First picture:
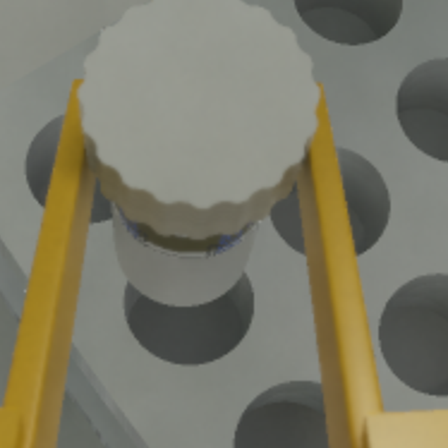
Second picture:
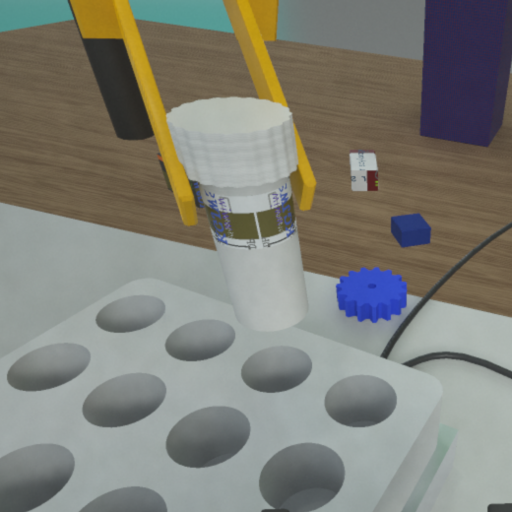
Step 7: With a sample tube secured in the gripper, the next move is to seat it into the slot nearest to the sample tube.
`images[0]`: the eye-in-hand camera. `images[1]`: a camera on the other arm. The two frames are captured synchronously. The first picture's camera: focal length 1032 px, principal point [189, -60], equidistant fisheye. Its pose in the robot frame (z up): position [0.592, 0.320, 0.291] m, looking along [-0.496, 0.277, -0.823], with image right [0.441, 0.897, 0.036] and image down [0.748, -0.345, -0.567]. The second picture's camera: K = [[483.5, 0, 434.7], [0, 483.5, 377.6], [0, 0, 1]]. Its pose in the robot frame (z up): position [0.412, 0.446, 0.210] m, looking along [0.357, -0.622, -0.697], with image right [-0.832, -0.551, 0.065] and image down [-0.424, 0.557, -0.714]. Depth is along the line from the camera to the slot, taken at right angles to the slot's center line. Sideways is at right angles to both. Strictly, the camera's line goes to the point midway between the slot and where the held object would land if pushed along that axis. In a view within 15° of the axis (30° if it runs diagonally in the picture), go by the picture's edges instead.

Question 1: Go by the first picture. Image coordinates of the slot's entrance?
[189, 302]
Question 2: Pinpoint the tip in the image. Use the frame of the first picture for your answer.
[182, 242]
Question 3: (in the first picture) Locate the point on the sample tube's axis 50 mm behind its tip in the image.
[194, 144]
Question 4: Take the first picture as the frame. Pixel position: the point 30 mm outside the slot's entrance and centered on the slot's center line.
[194, 264]
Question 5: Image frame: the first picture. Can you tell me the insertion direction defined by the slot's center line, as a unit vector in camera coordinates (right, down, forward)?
[-0.04, 0.57, 0.82]
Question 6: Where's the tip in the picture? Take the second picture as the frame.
[273, 311]
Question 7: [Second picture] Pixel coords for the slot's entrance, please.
[277, 368]
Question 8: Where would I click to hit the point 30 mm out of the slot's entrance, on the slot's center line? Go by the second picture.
[264, 310]
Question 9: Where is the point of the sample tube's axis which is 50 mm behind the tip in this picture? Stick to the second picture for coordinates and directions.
[244, 178]
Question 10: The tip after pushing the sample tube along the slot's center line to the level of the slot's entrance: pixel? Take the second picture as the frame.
[285, 372]
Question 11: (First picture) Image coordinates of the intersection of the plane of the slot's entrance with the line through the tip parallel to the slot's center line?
[178, 285]
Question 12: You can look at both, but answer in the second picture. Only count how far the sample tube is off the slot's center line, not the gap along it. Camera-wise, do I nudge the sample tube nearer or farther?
farther
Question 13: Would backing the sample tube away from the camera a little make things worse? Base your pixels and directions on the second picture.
No
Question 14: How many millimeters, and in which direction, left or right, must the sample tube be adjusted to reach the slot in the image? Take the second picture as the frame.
3.0 mm, left
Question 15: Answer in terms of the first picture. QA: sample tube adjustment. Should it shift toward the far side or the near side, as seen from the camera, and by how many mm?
Near side, 3.6 mm
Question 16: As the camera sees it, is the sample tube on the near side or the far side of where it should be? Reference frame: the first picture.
the far side
